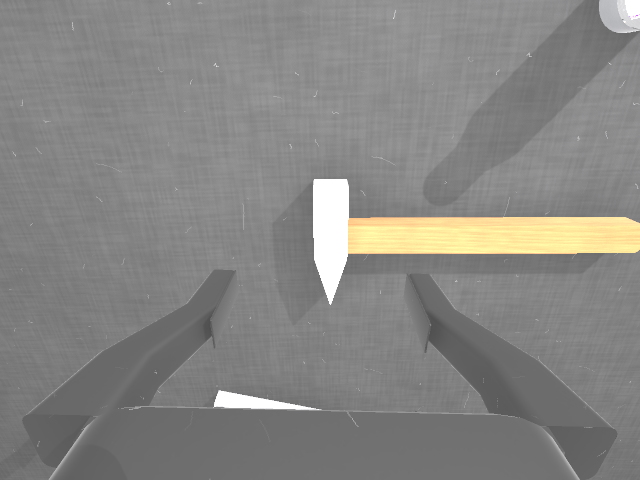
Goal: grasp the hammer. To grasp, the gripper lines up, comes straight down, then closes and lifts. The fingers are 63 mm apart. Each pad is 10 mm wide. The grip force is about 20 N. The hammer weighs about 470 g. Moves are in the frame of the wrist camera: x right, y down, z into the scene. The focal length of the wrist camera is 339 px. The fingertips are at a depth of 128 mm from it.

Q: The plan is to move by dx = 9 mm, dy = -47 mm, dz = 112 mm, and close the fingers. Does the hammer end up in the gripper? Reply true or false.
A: false

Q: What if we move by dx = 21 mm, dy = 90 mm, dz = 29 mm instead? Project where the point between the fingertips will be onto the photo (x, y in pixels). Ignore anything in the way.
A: [366, 470]

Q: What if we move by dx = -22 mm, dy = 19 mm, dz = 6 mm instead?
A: [264, 329]
